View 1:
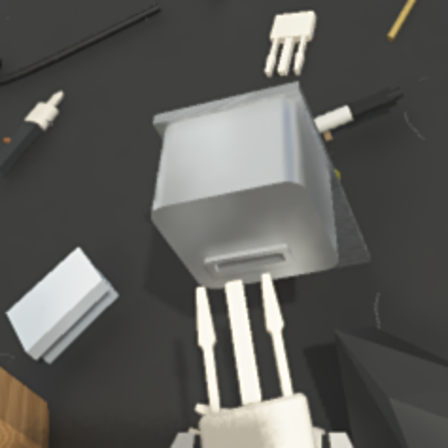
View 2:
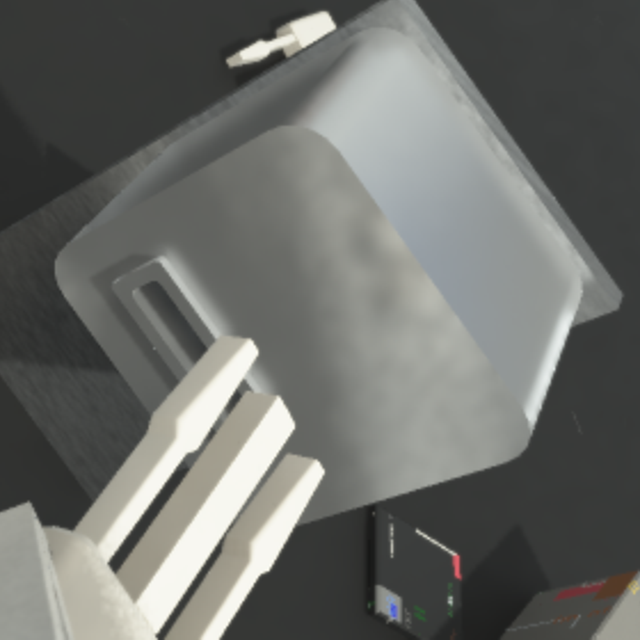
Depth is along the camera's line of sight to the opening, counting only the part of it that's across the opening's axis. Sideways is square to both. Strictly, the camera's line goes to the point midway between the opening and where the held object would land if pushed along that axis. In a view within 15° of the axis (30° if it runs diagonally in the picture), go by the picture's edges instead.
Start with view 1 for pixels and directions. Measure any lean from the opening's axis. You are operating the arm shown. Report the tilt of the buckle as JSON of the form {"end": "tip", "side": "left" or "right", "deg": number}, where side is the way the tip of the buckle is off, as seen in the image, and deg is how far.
{"end": "tip", "side": "left", "deg": 12}
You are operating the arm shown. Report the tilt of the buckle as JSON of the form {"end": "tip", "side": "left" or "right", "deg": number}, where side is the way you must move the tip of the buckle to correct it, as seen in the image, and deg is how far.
{"end": "tip", "side": "right", "deg": 12}
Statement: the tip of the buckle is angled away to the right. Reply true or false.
false
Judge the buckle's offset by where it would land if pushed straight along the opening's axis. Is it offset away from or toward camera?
Toward
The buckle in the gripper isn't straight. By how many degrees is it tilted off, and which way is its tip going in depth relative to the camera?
13°, tip toward the camera
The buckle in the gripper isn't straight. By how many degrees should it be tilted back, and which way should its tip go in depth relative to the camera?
13°, tip away from the camera
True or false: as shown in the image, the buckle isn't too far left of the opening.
False
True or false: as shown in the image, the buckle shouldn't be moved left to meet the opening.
True
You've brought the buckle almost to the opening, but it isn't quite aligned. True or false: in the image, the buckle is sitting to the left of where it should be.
True
